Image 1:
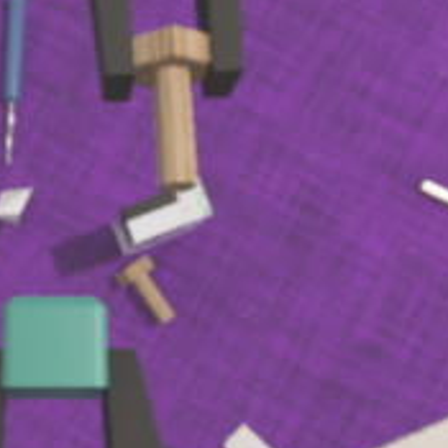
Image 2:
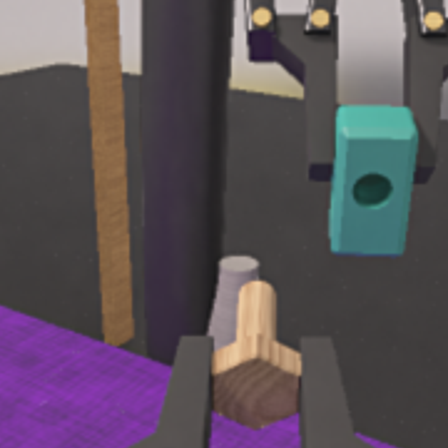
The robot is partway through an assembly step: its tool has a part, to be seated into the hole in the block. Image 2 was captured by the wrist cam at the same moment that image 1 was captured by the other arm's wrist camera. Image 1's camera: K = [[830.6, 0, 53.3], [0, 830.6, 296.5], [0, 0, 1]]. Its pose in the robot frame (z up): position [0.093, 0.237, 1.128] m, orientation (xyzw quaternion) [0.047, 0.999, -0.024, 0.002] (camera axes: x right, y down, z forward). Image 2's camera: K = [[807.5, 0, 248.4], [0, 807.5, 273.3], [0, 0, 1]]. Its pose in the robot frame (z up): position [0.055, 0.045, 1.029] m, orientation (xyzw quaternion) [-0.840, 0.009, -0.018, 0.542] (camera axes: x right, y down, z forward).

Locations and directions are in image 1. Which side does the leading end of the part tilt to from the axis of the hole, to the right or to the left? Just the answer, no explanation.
Right
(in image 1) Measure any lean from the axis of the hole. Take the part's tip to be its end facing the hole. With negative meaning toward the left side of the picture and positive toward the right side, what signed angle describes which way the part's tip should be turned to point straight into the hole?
-2°
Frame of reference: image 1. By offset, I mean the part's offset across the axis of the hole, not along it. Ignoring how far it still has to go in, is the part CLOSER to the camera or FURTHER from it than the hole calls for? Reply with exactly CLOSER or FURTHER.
FURTHER
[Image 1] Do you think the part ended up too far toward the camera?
No
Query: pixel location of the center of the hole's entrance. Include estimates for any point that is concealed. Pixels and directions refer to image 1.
(55, 310)
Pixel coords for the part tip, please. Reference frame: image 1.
(177, 187)
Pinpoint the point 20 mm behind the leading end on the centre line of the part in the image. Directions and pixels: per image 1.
(171, 100)
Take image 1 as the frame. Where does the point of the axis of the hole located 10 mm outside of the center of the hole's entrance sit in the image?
(55, 260)
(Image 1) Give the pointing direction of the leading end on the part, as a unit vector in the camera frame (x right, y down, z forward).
[0.04, 0.98, -0.18]
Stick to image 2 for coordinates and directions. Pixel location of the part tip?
(257, 296)
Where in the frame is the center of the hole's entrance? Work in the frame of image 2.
(372, 191)
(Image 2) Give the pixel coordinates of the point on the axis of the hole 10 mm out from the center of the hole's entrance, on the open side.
(375, 210)
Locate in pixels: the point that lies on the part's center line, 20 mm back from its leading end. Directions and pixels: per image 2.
(256, 351)
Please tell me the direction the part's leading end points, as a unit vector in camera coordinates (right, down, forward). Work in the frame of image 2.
[0.02, -0.53, 0.85]
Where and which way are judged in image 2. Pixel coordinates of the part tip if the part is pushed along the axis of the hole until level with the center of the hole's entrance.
(263, 233)
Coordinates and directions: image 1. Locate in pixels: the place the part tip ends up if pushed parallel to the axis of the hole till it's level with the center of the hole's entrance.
(181, 320)
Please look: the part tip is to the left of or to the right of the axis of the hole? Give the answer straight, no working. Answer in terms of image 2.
Left
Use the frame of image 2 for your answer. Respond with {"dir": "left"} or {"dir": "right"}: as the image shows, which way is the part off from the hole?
{"dir": "left"}
